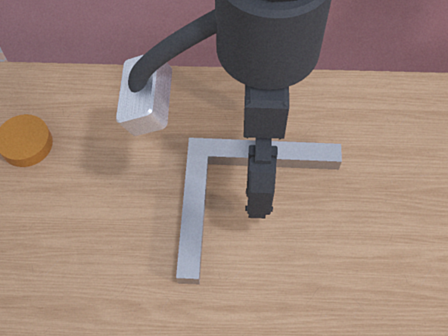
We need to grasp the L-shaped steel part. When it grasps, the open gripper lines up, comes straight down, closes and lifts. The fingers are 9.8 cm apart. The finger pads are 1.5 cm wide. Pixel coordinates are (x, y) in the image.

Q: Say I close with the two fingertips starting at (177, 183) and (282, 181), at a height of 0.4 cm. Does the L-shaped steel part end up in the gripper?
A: Yes.
